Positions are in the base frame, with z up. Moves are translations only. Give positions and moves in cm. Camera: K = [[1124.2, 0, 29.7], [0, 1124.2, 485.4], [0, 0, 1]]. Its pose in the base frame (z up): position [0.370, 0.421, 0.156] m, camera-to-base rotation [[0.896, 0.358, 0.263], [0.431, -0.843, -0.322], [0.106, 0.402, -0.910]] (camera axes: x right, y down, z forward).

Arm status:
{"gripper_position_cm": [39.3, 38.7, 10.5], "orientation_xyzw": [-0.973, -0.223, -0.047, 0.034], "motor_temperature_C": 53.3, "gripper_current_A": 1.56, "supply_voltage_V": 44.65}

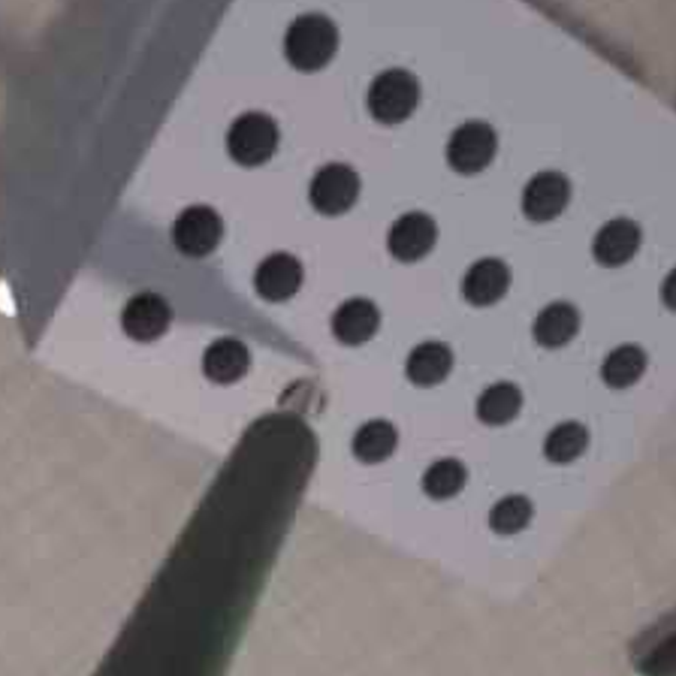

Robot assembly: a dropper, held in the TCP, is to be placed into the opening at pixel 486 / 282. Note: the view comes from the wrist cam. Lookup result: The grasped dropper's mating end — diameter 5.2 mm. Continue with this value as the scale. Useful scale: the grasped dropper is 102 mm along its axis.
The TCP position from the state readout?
[39.3, 38.7, 10.5]

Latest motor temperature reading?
53.3 C

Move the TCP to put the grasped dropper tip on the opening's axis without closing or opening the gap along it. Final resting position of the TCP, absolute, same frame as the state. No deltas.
[40.6, 40.4, 10.5]

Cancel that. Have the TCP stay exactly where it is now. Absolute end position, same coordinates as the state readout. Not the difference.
[39.3, 38.7, 10.5]
